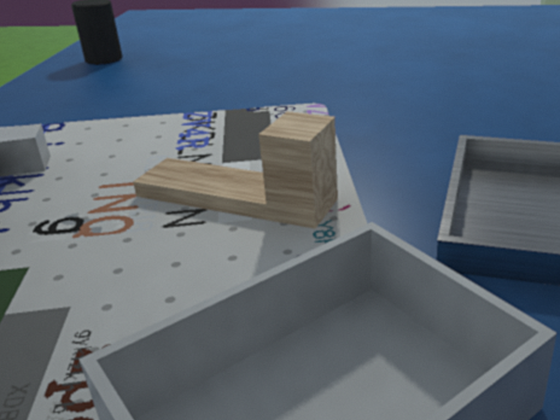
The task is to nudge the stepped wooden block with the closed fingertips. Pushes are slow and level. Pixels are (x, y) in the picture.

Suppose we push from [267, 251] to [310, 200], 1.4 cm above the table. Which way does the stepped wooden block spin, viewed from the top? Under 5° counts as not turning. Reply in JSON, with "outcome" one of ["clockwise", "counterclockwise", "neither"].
{"outcome": "counterclockwise"}
